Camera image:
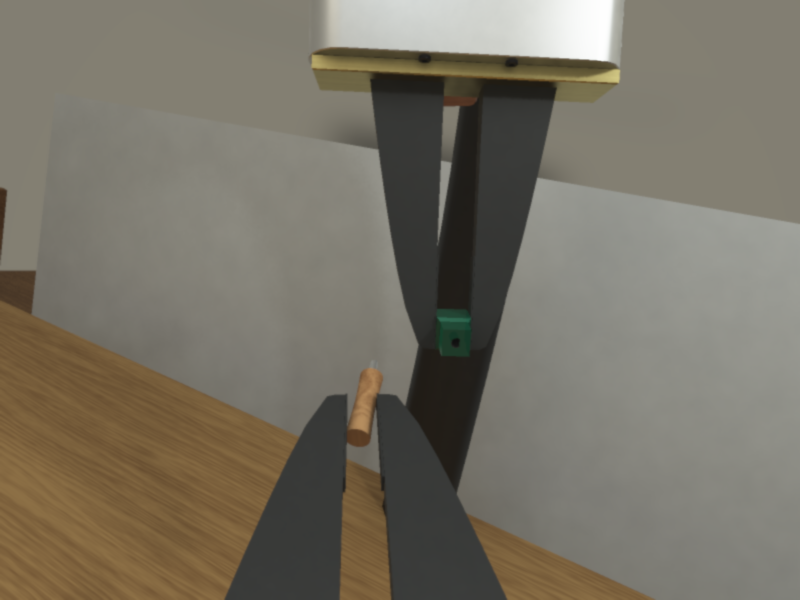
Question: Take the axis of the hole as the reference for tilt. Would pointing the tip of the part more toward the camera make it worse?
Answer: Yes
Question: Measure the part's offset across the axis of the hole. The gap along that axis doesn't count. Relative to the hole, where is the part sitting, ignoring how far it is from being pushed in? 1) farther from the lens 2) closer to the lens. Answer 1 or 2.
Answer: 1
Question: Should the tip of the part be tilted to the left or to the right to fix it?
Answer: The tip should be tilted to the left.
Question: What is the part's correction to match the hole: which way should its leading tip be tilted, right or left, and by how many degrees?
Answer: Left, 10 degrees
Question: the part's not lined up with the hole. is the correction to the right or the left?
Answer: to the right
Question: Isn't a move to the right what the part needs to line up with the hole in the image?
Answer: Yes
